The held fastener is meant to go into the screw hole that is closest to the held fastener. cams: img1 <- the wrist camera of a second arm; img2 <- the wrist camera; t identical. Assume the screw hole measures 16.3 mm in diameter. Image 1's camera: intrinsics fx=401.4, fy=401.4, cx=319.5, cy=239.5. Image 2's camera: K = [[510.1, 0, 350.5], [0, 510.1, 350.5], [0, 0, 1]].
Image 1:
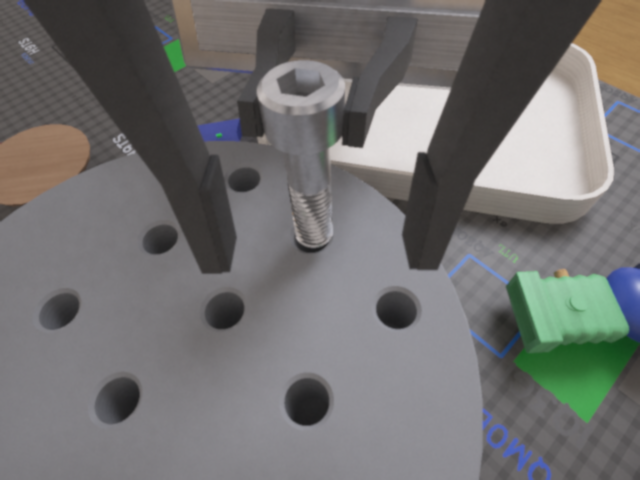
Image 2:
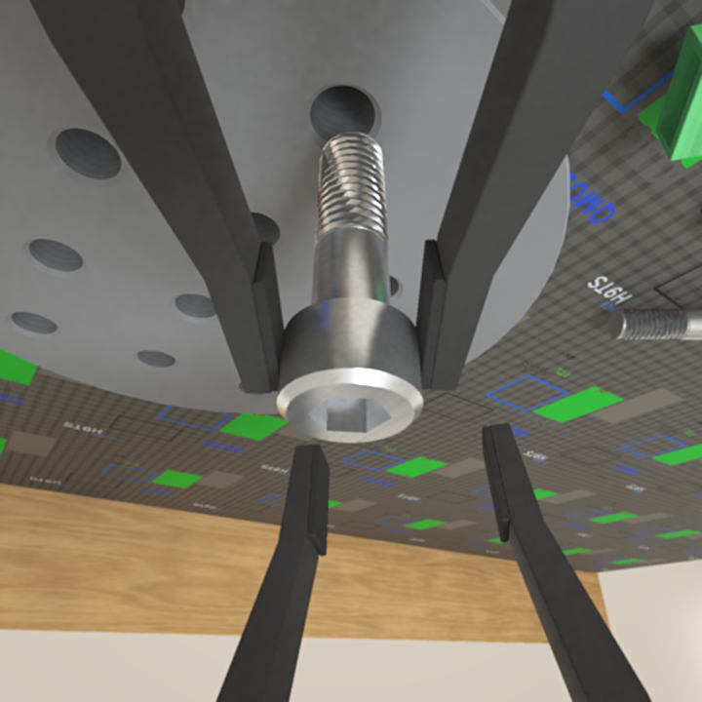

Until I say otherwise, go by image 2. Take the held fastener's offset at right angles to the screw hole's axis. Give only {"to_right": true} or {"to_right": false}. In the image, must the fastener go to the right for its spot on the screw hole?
{"to_right": false}
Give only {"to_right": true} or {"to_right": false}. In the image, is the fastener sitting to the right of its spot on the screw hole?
{"to_right": true}
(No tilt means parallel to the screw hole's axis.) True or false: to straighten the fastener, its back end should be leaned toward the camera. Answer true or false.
false
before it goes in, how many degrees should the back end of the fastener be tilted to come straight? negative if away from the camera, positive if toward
-3.2°
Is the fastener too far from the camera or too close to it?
Too far from the camera, by 4 mm.
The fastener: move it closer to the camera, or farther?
Closer
